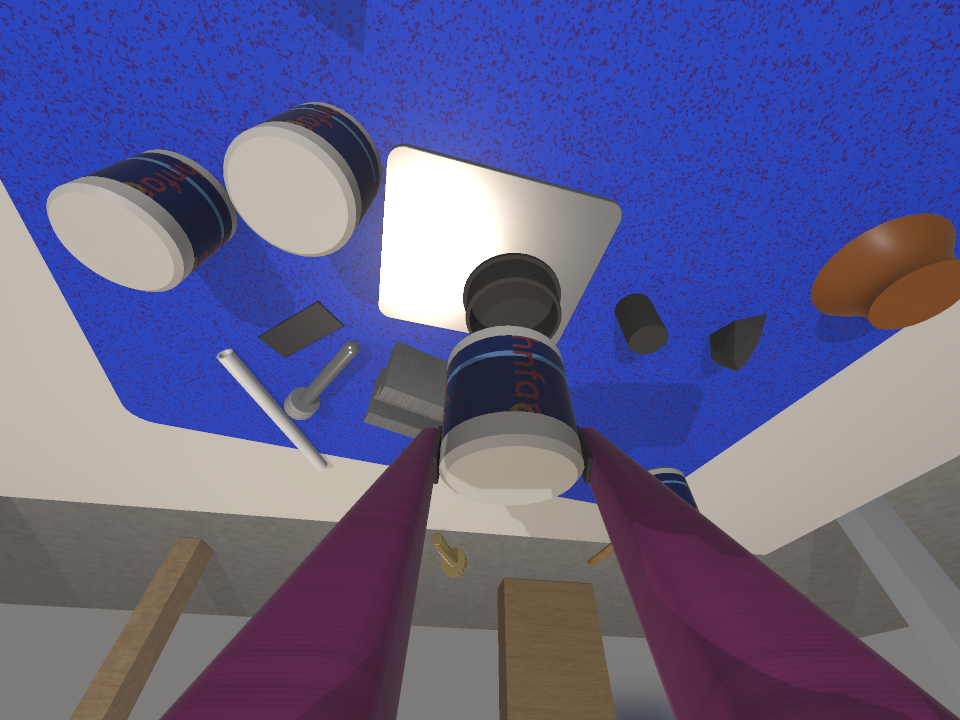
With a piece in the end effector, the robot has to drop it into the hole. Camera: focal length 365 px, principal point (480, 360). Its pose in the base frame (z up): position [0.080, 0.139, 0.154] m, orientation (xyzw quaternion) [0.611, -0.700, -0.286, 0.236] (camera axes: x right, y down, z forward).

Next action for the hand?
Swing the piece's rear end 3 degrees toward the viewer, pivoting on its leading end. Move the piece 4.6 mm to the right and 13.7 mm away from the viewer. Then slide it straight in.

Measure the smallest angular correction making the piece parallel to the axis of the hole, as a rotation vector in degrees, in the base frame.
[-1, 3, 0]

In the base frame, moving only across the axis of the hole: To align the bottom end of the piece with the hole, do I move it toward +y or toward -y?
-y

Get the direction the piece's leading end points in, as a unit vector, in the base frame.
[0.06, 0.01, -1.00]

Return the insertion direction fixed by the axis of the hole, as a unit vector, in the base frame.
[0.00, 0.00, -1.00]

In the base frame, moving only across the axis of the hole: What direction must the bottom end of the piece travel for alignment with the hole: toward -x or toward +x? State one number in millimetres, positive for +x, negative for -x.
-13.8

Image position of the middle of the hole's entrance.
(513, 320)

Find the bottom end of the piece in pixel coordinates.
(504, 364)

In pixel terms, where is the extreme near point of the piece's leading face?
(501, 326)

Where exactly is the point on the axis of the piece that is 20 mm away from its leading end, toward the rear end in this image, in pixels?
(507, 412)

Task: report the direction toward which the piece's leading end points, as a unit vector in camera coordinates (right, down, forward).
[0.00, -0.73, 0.69]

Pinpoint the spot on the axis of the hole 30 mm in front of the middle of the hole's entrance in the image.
(516, 366)

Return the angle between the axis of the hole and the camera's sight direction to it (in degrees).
37 degrees

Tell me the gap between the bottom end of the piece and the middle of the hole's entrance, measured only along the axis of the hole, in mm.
42.2 mm

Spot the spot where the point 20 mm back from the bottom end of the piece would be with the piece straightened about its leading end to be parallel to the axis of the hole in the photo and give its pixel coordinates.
(506, 410)

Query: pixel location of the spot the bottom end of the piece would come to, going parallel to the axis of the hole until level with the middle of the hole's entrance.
(501, 295)

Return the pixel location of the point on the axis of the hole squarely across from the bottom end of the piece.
(518, 390)

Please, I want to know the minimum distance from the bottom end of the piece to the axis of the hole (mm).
14.4 mm
